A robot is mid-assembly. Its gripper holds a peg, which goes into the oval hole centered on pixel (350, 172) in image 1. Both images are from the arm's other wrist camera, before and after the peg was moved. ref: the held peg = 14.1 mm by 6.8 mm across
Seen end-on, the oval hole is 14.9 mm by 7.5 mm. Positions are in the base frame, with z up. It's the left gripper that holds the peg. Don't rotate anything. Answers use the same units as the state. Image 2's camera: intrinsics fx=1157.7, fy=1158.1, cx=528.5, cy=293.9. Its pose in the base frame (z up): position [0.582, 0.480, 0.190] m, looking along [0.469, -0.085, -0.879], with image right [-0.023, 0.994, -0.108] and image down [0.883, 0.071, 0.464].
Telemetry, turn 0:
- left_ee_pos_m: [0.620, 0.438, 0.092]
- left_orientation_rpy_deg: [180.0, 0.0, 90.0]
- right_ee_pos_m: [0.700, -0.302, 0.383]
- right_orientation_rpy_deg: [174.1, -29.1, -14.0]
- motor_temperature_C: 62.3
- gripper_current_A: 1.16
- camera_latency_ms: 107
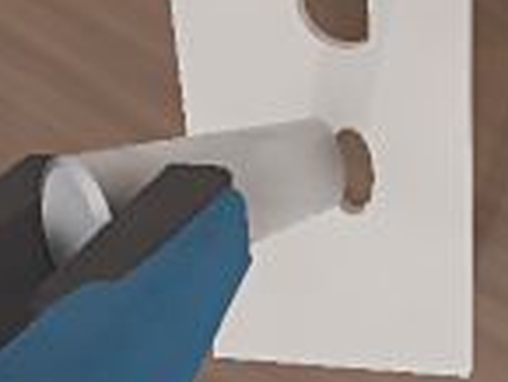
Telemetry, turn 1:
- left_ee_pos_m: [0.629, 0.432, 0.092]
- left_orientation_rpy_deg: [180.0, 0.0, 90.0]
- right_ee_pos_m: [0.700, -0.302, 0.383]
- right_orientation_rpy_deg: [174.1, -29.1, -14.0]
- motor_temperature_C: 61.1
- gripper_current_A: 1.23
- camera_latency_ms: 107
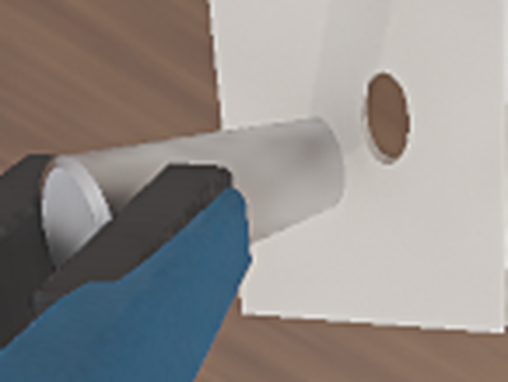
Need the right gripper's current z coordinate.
0.383

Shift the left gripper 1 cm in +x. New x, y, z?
[0.639, 0.432, 0.092]
